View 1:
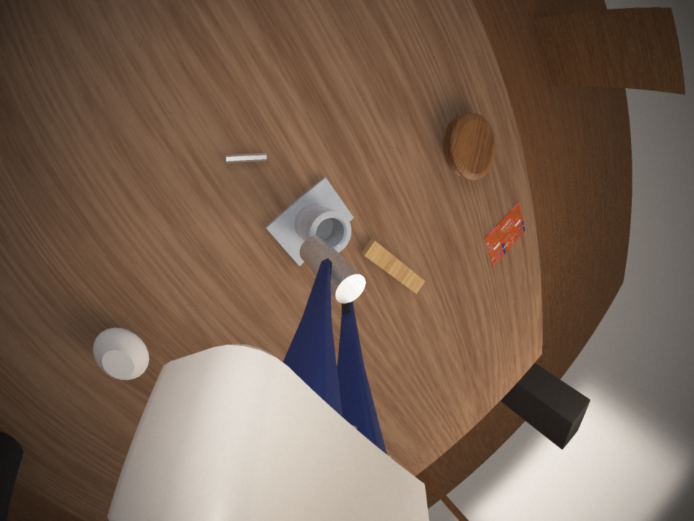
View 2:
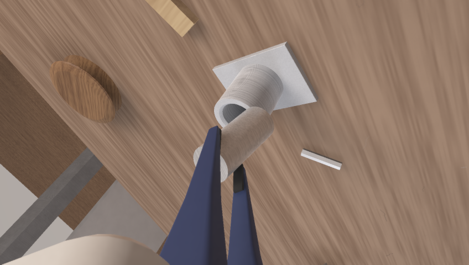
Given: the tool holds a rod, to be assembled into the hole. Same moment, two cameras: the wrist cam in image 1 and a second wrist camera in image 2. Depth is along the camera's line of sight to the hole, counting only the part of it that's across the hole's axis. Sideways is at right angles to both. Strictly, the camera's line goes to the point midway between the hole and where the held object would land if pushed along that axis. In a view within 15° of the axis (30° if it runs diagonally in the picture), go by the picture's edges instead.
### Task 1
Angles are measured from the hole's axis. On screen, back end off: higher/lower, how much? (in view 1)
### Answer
Lower, 14°

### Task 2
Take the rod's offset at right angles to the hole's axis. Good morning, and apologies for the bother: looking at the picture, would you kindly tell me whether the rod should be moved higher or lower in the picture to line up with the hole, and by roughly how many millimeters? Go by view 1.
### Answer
Higher, by 8.6 mm

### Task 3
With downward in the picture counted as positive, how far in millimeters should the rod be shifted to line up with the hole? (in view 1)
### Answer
-8.6 mm

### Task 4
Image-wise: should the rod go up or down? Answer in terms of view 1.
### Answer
Up

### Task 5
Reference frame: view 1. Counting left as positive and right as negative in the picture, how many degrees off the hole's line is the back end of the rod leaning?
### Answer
-7°

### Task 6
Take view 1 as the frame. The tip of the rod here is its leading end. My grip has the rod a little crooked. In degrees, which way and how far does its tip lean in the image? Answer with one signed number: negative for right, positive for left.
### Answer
7°

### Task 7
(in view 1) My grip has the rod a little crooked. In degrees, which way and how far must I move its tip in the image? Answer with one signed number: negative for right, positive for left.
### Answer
-7°

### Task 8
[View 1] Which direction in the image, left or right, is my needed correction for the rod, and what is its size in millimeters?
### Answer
Right, 16.3 mm
